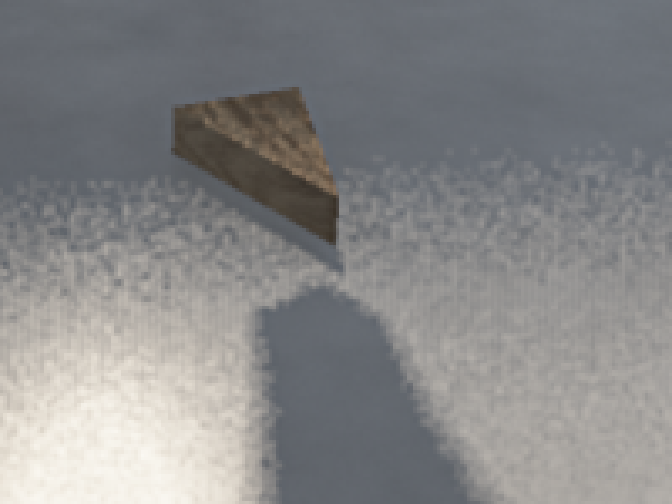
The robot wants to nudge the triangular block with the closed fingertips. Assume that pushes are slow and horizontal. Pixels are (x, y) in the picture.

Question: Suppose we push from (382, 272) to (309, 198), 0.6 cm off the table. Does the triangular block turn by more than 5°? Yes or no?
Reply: No
